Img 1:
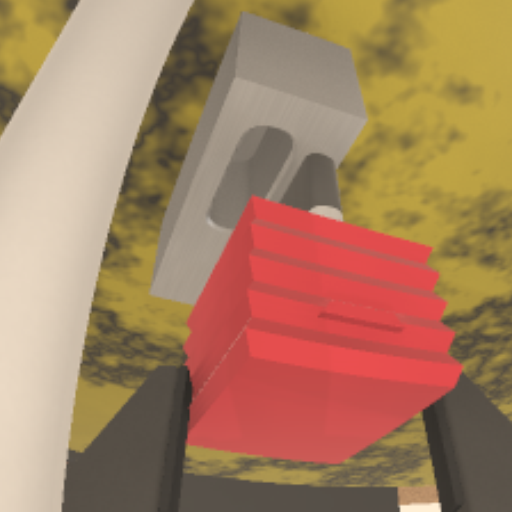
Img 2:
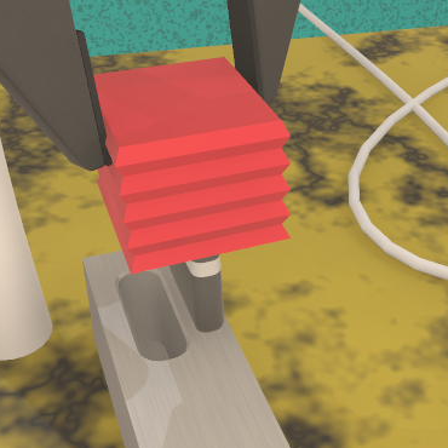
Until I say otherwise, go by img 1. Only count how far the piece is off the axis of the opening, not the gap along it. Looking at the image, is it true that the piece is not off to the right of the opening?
No

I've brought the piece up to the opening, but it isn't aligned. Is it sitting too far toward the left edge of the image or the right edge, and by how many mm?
The right edge, 11.2 mm

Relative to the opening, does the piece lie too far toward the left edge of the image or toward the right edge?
It lies too far toward the right edge.

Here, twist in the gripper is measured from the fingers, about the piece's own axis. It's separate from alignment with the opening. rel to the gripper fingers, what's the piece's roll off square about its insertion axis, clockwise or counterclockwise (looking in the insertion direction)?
clockwise

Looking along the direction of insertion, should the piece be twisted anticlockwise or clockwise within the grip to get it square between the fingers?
anticlockwise

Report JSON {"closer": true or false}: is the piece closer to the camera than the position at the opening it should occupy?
{"closer": false}

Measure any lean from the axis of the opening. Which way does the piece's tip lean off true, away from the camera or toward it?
Away

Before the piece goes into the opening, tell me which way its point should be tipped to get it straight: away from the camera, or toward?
Toward
